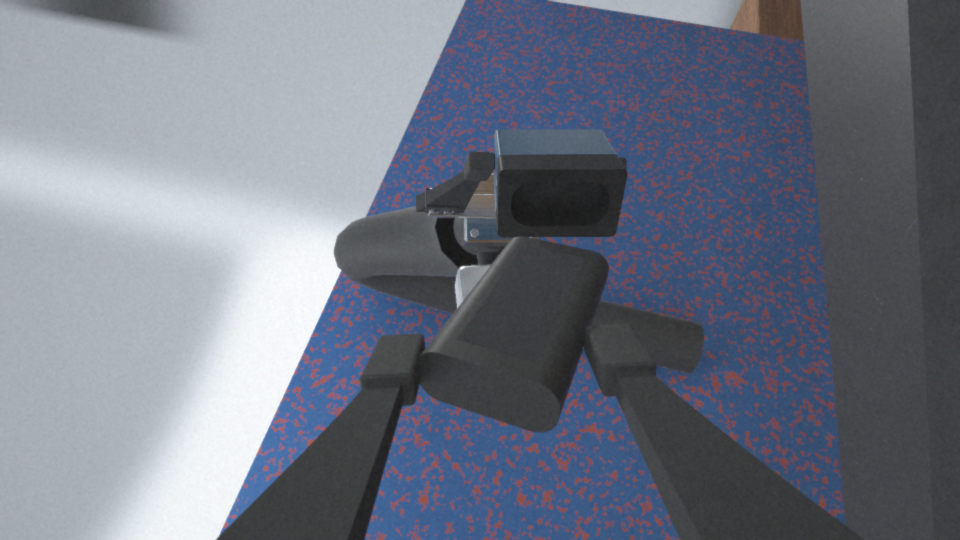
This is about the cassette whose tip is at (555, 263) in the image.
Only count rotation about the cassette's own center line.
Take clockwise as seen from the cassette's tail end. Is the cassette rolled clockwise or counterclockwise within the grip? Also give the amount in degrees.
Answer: clockwise, 5.4°
